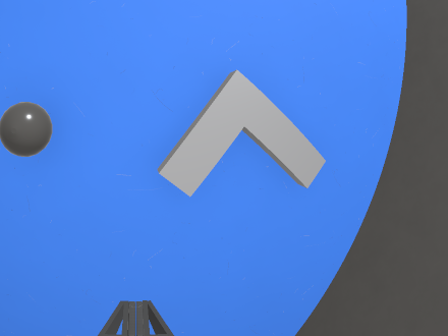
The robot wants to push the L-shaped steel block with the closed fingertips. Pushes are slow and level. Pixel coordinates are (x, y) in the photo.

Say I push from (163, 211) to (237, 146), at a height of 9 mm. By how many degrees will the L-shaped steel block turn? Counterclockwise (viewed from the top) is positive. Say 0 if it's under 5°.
0
